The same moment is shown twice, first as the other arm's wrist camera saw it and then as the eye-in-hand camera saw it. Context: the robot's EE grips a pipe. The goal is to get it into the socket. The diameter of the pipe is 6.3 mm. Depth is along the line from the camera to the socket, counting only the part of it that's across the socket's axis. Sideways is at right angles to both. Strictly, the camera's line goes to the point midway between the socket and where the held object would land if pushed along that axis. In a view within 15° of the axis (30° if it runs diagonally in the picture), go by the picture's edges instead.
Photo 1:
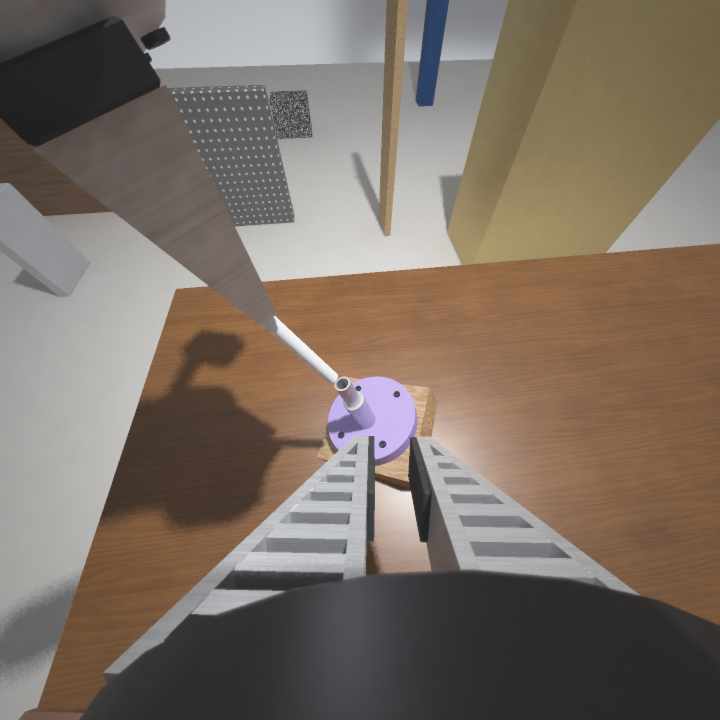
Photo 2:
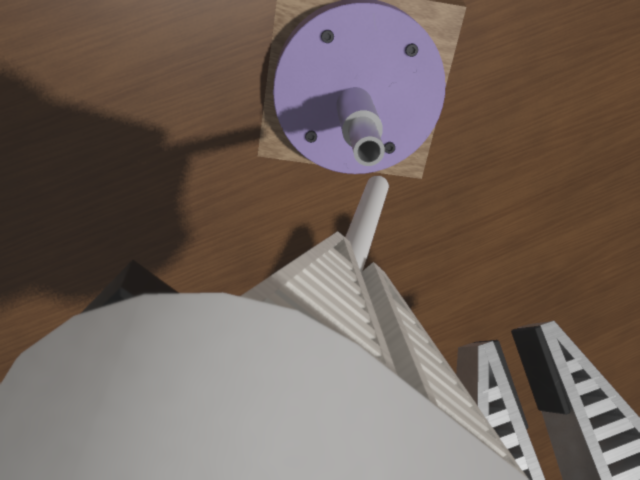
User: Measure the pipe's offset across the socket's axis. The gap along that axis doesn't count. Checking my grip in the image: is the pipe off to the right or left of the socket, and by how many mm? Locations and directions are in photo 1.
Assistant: Left, 2.6 mm
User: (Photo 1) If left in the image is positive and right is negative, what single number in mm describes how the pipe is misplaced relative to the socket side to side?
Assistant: +2.6 mm
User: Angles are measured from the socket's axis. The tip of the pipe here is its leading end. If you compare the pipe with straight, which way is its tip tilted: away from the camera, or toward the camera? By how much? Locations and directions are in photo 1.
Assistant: Toward the camera, 10.6 degrees
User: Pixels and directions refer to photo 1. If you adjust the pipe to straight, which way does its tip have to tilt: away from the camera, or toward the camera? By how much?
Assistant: Away from the camera, 10.6 degrees
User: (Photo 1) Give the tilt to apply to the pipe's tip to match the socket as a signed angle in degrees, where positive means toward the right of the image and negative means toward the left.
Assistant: -10.5°
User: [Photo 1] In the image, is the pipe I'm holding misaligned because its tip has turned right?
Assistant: Yes
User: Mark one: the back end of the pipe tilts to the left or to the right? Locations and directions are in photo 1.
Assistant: left
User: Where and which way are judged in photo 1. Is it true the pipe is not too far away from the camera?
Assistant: Yes
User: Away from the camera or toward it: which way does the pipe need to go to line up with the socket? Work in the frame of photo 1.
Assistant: away
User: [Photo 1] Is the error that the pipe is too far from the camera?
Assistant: No
